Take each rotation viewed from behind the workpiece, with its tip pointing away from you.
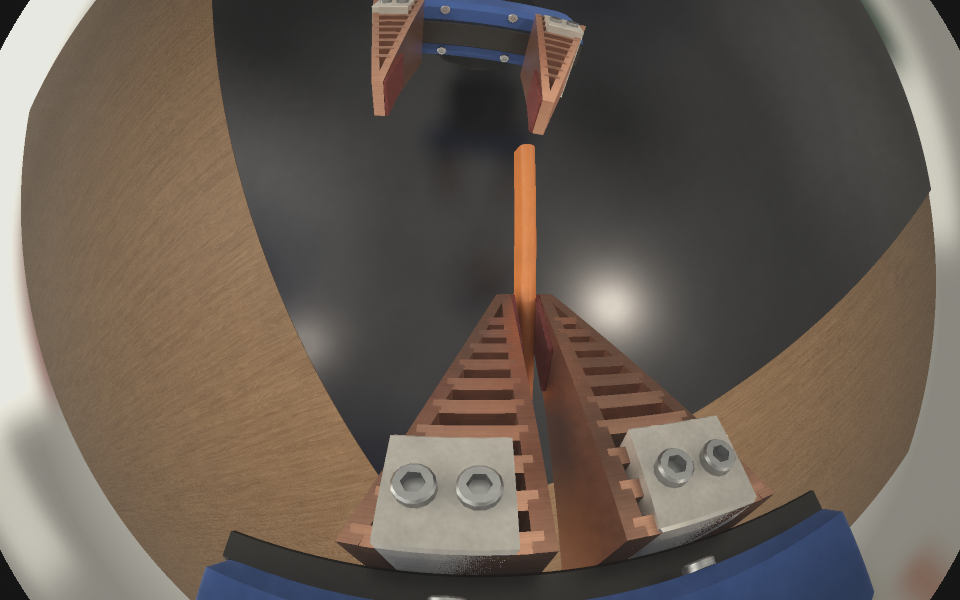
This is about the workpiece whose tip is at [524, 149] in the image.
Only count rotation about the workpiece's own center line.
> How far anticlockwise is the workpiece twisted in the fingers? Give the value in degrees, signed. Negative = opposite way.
-13.8
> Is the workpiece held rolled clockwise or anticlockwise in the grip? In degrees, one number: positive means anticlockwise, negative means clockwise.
-13.8
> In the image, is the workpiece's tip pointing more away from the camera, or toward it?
away
